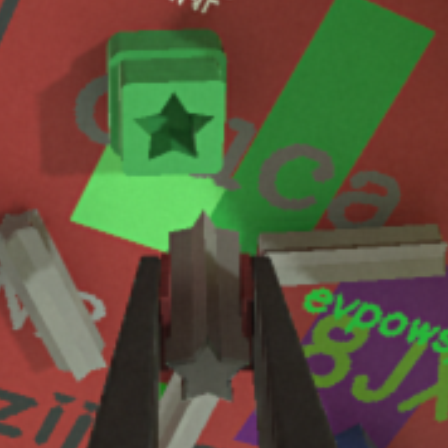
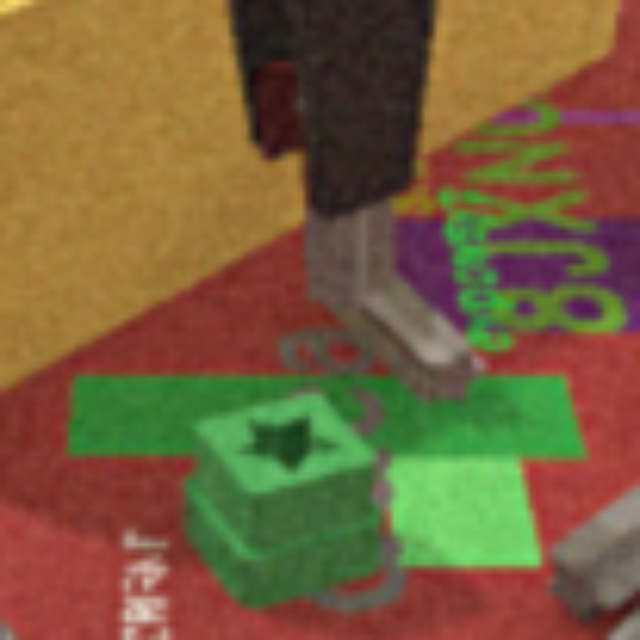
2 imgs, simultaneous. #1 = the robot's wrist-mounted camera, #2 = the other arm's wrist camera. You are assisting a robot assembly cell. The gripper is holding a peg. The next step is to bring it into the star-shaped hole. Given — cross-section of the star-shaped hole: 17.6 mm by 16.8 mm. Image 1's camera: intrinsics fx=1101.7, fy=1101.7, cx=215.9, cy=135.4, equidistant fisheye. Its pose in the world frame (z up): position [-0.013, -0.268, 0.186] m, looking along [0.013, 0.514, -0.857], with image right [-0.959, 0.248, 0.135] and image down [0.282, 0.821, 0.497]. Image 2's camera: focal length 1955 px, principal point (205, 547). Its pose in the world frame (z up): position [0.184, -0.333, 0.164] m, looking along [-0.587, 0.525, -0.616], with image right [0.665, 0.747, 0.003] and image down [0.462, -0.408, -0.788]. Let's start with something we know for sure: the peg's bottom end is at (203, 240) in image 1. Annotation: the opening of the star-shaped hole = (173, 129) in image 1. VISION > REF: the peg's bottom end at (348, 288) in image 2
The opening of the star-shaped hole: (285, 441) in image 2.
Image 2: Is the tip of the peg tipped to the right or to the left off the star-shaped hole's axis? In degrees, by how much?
3 degrees right
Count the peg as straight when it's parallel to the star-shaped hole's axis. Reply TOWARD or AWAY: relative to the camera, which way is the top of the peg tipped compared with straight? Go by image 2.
TOWARD
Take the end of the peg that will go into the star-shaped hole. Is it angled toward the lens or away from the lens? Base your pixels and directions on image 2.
Away from the lens
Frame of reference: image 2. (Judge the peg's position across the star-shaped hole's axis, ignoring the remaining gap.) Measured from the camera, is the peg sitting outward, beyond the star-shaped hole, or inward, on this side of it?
Outward
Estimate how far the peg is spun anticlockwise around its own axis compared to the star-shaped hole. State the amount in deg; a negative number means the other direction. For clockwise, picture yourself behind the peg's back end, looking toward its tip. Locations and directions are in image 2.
1
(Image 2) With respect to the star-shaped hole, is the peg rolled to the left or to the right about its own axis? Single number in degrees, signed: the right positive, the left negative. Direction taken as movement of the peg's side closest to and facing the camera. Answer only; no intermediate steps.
1
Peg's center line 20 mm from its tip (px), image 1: (204, 289)
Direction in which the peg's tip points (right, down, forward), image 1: [-0.02, -0.38, 0.93]
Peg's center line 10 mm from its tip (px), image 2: (347, 239)
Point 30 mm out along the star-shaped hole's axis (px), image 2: (290, 281)
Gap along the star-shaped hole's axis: 23.6 mm
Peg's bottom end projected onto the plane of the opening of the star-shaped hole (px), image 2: (341, 411)
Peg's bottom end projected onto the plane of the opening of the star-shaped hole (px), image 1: (190, 178)
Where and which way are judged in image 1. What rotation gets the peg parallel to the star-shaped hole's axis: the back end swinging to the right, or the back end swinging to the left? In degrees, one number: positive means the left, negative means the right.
-5
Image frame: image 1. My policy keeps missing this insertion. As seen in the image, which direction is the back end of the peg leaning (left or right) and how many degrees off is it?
Left, 5 degrees
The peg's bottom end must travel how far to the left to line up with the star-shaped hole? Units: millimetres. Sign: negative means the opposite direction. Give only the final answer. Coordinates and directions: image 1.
1.4
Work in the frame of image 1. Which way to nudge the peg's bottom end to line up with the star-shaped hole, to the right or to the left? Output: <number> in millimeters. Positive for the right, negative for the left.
-1.4
